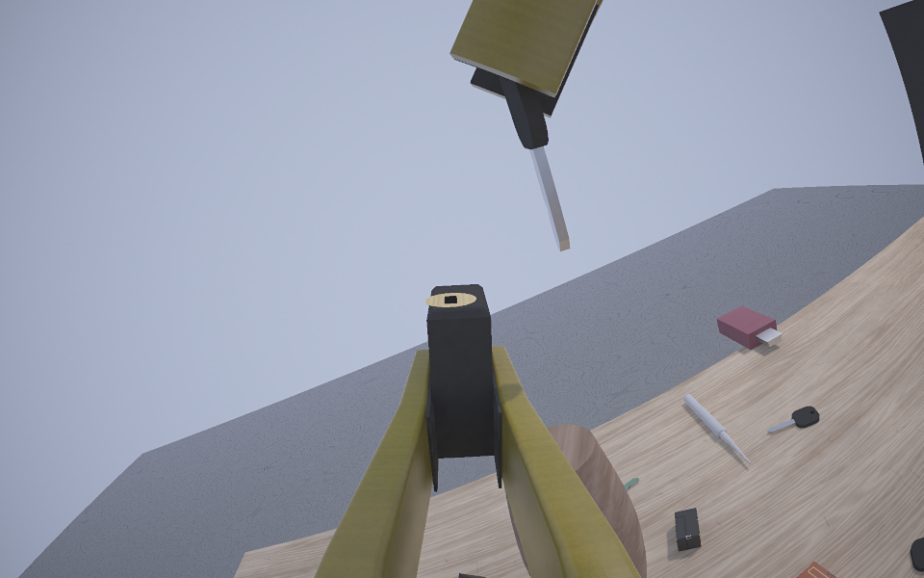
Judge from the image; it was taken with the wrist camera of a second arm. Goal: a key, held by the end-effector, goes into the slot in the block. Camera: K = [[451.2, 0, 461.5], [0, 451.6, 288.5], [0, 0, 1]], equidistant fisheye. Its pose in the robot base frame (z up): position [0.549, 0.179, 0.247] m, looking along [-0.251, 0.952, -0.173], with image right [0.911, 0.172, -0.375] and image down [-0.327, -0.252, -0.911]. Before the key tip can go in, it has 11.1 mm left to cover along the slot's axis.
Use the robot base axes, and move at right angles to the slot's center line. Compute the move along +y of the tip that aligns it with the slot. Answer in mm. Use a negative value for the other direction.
-4
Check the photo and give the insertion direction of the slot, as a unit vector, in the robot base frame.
[-0.33, 0.00, -0.94]
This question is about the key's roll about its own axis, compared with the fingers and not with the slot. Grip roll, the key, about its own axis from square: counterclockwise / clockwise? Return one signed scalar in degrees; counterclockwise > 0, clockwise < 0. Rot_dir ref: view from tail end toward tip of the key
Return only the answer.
8
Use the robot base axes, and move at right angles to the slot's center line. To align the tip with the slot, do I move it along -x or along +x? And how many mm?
25 mm -x
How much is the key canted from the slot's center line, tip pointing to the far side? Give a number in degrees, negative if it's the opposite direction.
7
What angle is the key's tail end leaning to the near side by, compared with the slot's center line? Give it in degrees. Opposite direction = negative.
7
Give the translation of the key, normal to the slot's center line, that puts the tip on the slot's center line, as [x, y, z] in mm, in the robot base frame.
[-25.3, -4.3, 9.0]
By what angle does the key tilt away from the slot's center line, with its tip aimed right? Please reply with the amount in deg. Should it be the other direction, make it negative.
15
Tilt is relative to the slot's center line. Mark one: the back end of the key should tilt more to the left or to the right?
right
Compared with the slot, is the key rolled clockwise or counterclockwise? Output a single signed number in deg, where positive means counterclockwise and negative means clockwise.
-2
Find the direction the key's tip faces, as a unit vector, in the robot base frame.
[-0.09, 0.13, -0.99]
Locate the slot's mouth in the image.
(450, 299)
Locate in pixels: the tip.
(564, 249)
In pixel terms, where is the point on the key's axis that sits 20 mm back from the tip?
(541, 166)
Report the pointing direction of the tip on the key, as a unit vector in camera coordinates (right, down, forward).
[0.31, 0.90, 0.32]
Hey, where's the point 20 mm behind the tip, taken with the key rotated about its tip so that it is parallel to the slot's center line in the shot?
(562, 163)
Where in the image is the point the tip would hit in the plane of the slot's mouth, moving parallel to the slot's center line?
(564, 294)
